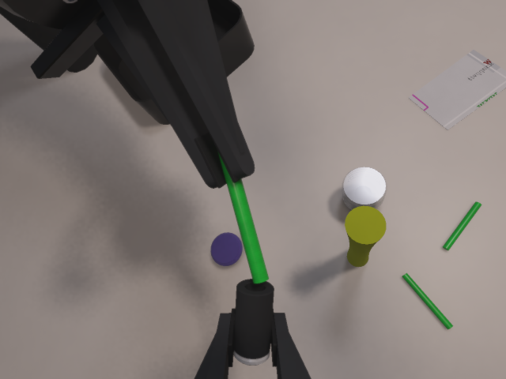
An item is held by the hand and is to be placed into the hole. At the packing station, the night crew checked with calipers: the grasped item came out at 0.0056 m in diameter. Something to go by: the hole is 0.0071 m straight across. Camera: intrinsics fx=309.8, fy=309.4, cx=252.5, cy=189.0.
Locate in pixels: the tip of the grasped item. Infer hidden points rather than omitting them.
x=261, y=280
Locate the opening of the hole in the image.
x=255, y=286
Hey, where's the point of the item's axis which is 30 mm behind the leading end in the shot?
x=238, y=197
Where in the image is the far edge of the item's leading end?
x=261, y=278
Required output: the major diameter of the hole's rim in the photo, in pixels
20 px
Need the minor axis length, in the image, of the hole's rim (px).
9 px
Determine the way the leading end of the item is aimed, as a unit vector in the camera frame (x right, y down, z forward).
[0.27, 0.96, -0.07]
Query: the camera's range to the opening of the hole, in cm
11.4 cm
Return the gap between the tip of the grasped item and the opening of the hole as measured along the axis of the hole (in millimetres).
2 mm
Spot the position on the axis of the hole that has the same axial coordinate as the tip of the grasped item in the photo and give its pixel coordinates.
x=255, y=279
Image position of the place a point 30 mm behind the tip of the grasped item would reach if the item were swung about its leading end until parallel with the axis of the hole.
x=266, y=195
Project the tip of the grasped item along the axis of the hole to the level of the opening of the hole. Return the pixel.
x=260, y=287
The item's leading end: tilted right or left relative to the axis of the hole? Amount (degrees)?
right, 19°
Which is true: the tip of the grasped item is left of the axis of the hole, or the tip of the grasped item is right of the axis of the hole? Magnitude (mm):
right, 2 mm
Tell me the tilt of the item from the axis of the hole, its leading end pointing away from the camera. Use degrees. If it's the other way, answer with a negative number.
-11
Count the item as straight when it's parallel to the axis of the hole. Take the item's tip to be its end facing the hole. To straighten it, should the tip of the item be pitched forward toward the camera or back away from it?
The tip should be pitched back away from the camera.
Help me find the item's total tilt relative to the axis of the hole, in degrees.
22°
